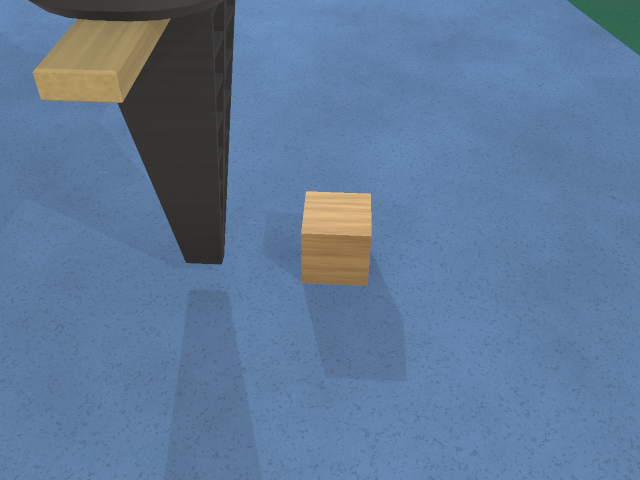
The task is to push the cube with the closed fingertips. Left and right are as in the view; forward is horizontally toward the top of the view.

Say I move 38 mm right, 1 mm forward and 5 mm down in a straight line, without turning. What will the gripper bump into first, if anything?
The cube
